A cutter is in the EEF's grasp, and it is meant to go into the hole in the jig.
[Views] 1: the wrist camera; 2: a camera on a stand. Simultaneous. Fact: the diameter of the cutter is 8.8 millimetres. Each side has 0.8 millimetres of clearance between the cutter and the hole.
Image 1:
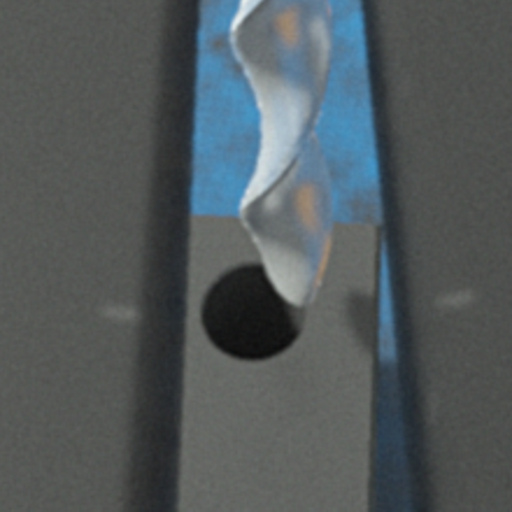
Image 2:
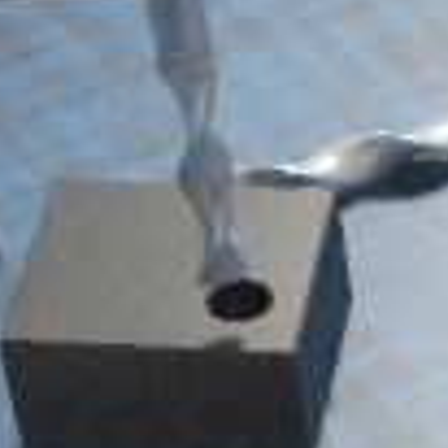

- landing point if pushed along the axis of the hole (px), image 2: (229, 314)

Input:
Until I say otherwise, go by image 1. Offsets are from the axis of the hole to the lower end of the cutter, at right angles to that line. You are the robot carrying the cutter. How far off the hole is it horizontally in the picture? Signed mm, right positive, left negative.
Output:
+3.4 mm

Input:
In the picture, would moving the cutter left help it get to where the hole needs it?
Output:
Yes
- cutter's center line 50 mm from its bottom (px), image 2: (178, 18)
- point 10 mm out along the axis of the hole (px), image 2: (231, 252)

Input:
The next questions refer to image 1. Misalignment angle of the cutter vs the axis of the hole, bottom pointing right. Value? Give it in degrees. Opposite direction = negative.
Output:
0
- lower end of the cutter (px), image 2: (222, 276)
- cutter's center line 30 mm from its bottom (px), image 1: (281, 38)
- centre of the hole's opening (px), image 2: (239, 300)

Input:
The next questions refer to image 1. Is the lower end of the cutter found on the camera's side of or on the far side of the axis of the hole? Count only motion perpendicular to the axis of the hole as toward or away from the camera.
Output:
camera's side

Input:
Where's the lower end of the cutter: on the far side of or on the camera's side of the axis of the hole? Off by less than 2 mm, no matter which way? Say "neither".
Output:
neither
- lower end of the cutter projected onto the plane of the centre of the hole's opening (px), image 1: (289, 320)
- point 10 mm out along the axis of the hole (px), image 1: (251, 243)
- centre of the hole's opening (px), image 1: (255, 309)
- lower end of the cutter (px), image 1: (287, 267)
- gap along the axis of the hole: 8.0 mm

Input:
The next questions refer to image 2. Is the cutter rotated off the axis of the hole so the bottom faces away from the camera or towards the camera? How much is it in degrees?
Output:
0 deg
